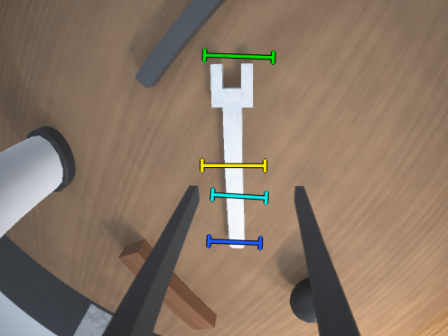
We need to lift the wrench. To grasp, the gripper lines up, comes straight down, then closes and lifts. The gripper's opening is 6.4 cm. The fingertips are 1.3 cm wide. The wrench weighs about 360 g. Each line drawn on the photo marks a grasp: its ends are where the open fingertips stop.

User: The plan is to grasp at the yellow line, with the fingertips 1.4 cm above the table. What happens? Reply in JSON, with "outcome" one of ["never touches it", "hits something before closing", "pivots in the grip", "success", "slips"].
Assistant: {"outcome": "never touches it"}
